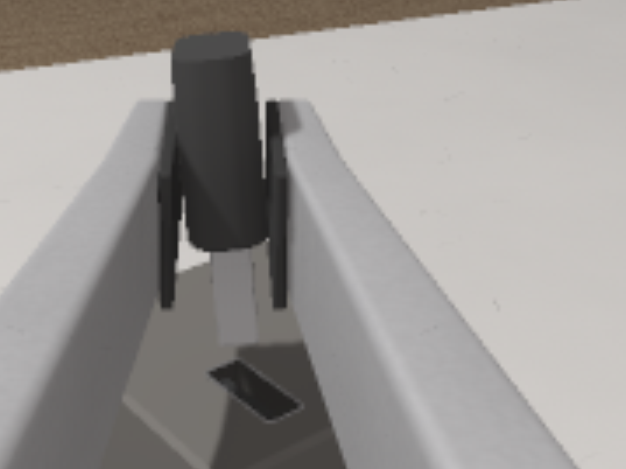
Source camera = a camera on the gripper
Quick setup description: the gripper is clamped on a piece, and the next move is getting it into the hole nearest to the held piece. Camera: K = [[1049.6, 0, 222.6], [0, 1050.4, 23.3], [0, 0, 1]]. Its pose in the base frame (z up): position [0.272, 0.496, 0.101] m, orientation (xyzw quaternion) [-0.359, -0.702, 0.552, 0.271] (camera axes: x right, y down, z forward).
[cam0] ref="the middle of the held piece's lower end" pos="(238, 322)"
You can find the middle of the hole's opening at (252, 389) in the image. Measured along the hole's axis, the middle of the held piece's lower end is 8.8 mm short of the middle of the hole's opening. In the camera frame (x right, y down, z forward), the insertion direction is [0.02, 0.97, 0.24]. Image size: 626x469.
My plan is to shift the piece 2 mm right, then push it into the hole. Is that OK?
No. Tilt the piece's back end 5° right and 4° closer to the camera, pivoting on its leading end. Turn it 36° counterclockwise, as seen from its back end. Then make that move, and slide it straight in.

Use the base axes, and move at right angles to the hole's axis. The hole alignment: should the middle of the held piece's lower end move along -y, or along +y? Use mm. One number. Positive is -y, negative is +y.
-1

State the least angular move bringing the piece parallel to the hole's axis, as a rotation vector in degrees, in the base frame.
[-6, 1, 0]

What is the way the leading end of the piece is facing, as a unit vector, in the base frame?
[0.01, 0.11, -0.99]

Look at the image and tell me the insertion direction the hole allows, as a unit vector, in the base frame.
[0.00, 0.00, -1.00]
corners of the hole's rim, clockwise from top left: (206, 373), (237, 359), (302, 406), (269, 422)
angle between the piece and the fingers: 95°
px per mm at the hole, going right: 8.4
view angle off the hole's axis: 57°
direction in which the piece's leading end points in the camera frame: [0.09, 0.98, 0.17]
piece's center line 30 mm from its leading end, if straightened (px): (235, 77)
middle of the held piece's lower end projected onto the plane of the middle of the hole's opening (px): (239, 388)
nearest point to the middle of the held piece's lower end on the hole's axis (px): (252, 323)
